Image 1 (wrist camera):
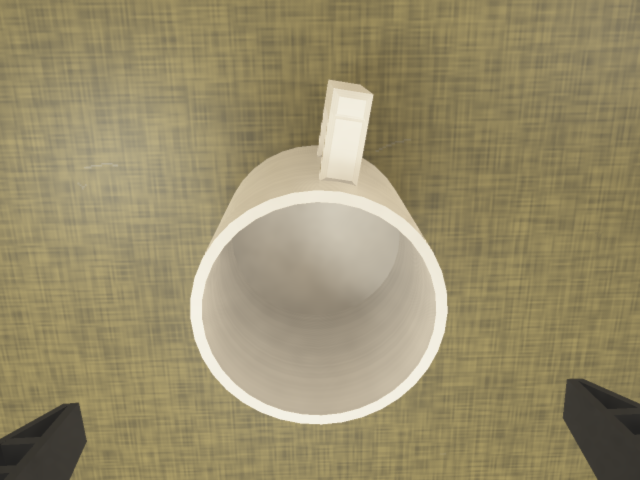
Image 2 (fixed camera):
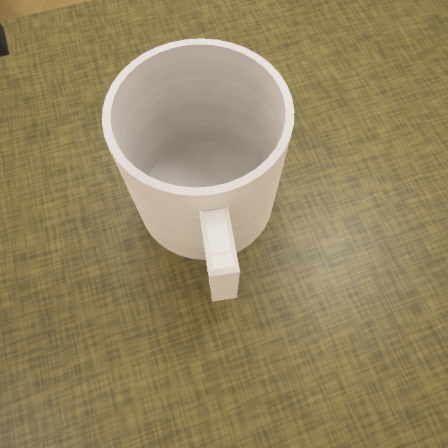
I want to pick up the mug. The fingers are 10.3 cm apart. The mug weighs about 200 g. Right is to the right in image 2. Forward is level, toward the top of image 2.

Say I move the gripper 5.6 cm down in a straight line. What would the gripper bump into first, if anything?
Nothing
